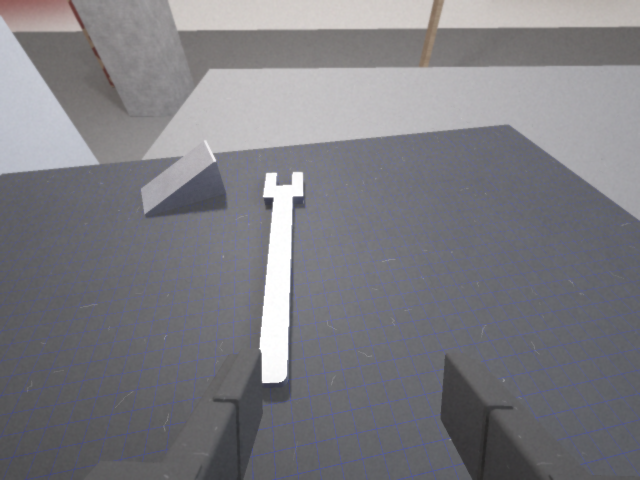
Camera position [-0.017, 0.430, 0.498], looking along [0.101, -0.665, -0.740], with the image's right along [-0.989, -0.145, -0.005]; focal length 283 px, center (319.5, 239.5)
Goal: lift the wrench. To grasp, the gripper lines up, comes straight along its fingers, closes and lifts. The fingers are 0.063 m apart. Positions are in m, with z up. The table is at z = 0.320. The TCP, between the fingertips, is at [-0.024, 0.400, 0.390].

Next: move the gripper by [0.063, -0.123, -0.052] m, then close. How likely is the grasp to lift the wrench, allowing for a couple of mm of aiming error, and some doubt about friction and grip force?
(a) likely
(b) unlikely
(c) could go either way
c

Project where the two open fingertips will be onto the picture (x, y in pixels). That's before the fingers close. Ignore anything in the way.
[239, 226] and [317, 227]

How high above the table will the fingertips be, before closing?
0.017 m

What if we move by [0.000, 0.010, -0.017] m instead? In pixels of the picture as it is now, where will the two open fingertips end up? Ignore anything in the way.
[261, 425] and [431, 430]

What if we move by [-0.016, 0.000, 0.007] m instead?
[305, 382] and [499, 387]

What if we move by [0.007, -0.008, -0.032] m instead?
[264, 382] and [402, 385]

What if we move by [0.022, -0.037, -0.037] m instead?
[253, 324] and [369, 327]

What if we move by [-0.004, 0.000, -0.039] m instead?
[283, 409] and [423, 412]

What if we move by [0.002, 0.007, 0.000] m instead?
[252, 403] and [440, 408]

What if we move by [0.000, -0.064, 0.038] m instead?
[292, 185] and [449, 187]

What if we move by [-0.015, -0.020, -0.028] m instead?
[314, 359] and [449, 362]
